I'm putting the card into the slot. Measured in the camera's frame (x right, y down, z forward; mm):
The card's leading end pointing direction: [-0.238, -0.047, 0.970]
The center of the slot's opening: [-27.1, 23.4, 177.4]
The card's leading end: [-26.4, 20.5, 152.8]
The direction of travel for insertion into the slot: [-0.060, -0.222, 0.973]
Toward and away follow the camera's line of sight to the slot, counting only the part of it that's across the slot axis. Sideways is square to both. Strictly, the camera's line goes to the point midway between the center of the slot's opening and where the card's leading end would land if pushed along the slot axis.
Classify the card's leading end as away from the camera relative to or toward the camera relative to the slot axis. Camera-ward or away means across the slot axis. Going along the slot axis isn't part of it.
Toward

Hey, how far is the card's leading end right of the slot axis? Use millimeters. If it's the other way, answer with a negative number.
-3.0

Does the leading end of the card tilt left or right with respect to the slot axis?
Left

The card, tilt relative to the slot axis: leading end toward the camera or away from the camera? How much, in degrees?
12° away
